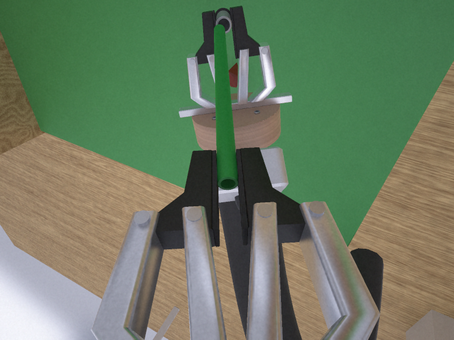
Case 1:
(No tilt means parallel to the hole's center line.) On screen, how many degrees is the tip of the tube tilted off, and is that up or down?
10.7°, up

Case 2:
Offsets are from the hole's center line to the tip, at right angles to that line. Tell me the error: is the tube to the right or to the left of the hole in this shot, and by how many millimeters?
To the left, 3.1 millimeters

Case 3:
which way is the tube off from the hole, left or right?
left

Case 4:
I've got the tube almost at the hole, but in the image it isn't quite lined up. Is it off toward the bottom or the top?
bottom

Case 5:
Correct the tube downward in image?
No
